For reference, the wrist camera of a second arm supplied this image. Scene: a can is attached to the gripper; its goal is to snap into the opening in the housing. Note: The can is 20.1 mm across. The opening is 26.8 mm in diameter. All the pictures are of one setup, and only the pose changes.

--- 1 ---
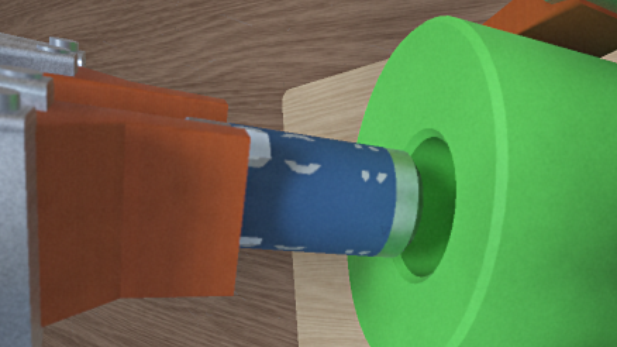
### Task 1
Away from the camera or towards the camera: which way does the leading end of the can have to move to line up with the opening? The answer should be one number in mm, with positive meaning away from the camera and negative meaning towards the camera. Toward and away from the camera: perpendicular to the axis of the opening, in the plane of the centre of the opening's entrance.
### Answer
0.0
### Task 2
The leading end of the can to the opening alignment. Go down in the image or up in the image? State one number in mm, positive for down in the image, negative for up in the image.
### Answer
0.0
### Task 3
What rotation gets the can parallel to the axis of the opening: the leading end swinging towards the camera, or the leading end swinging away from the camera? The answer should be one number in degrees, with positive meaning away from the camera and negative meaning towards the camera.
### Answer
0.0
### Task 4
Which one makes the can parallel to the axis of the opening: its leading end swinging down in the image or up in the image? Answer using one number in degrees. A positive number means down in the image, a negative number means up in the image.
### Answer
0.0
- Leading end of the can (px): (404,205)

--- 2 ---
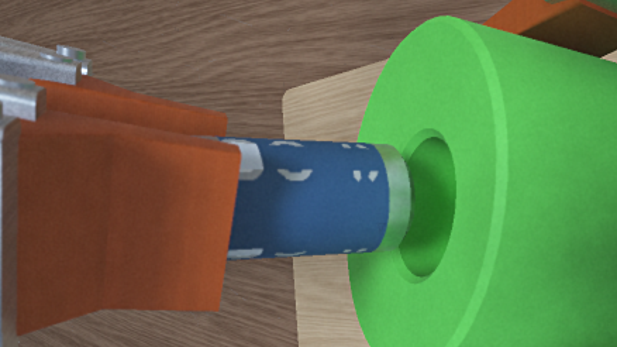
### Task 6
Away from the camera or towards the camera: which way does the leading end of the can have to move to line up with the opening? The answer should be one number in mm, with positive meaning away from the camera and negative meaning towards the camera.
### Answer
-2.1
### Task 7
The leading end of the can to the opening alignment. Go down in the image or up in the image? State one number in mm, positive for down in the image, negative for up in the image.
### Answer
1.2
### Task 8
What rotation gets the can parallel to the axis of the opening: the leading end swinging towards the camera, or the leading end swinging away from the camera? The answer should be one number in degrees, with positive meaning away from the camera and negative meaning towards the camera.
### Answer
-3.7
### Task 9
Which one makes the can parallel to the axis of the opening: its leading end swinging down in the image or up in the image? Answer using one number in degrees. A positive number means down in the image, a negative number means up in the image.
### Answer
6.2
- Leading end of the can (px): (395,198)

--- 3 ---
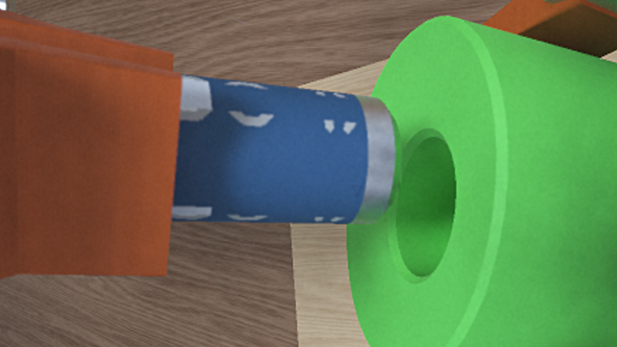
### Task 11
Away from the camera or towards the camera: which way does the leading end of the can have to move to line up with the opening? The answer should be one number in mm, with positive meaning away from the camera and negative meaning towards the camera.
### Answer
10.8
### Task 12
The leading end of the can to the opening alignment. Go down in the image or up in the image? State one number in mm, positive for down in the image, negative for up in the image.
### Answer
6.9
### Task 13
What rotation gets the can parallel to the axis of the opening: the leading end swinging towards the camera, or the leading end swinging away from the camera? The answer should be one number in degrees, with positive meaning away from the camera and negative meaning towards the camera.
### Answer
0.2
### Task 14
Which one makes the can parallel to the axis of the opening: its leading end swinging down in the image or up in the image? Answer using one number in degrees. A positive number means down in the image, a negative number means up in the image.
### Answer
4.1
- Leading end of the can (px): (382,162)

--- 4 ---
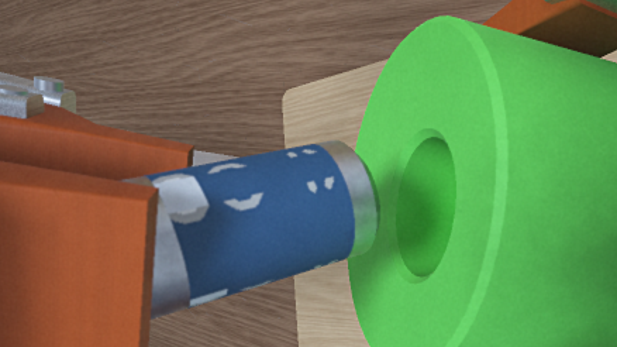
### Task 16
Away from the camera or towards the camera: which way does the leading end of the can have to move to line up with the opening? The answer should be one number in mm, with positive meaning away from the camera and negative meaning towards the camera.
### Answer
3.2
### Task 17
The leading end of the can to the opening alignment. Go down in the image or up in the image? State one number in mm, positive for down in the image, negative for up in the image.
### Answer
0.7
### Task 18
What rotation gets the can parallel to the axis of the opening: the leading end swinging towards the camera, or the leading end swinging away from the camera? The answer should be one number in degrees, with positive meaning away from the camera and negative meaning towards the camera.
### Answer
-9.7
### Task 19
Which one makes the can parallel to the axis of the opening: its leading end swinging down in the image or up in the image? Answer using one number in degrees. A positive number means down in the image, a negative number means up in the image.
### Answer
18.0
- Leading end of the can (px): (355,196)

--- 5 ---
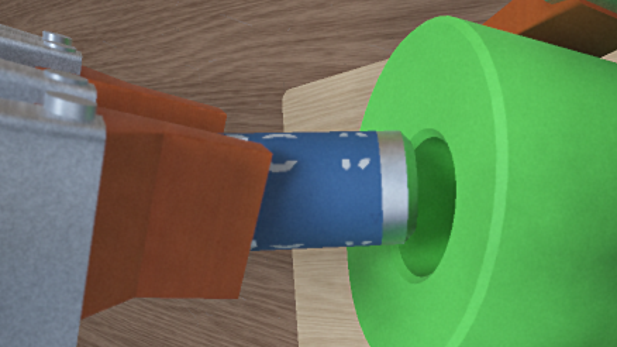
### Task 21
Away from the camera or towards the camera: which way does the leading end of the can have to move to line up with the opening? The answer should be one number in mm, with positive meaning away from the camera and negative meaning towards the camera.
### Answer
4.9
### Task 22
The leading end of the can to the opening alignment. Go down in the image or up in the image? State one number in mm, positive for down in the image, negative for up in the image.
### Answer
3.4
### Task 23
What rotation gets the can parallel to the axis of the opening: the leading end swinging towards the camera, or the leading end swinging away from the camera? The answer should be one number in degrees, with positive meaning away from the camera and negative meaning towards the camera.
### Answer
17.3
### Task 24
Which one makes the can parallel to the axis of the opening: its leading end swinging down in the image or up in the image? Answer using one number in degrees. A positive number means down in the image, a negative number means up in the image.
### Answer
8.5
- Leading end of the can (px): (411,187)
